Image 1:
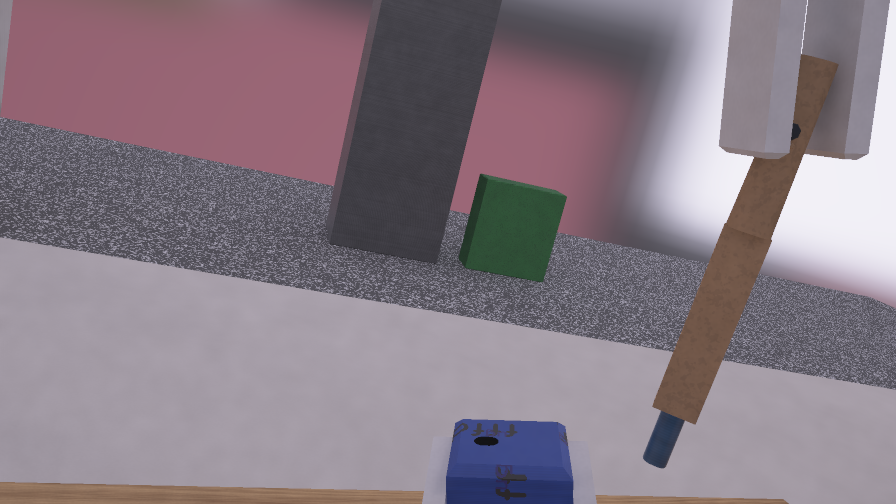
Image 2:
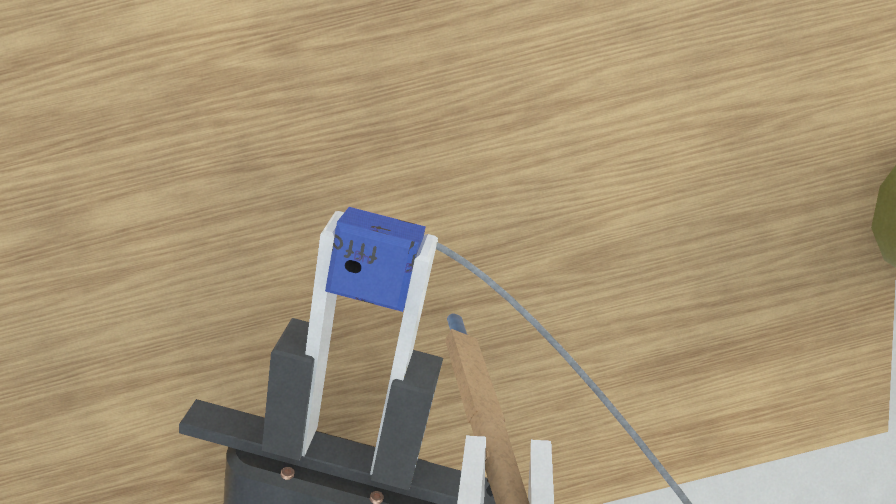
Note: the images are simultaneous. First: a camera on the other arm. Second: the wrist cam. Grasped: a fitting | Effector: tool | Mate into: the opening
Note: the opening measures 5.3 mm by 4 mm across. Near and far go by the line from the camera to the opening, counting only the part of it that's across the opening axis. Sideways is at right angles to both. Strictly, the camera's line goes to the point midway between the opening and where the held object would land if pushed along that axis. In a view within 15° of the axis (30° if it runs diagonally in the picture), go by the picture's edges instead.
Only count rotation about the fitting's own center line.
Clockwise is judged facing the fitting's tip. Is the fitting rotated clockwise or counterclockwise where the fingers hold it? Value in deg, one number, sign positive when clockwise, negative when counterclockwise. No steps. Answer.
-29
